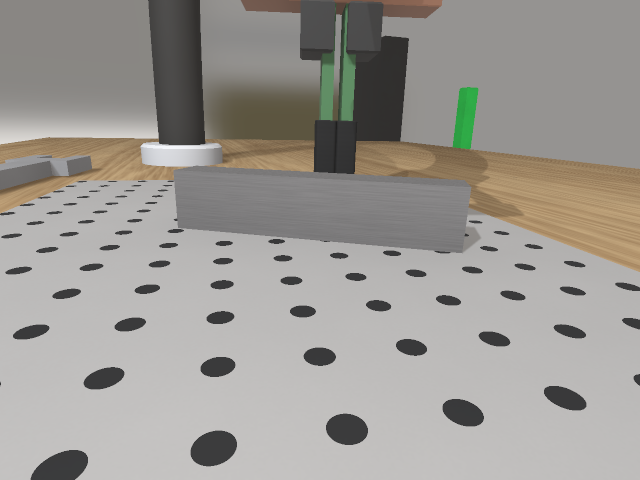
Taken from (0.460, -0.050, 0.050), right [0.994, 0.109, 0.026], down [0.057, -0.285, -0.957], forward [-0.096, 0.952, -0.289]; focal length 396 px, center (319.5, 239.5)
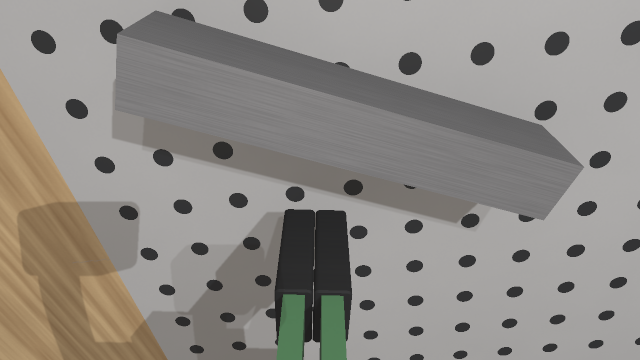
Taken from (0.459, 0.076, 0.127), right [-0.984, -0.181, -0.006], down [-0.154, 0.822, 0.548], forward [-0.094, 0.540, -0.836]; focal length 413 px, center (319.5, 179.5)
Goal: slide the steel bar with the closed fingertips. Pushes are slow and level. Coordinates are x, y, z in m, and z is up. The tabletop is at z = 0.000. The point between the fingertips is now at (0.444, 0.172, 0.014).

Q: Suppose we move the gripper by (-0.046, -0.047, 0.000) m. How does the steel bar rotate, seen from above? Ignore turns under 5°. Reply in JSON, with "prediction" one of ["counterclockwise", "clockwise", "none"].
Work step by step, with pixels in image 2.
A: The push goes from (314, 234) to (489, 139).
In image 2, it goes mostly right.
The center of mass is at (355, 118).
The push's line passes below the center of mass.
Pushing right, below the center of mass, turns it counterclockwise.
Answer: {"prediction": "counterclockwise"}

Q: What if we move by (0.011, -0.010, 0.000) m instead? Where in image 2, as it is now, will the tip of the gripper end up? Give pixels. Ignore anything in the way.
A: (288, 208)

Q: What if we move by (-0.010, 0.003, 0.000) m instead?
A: (340, 244)
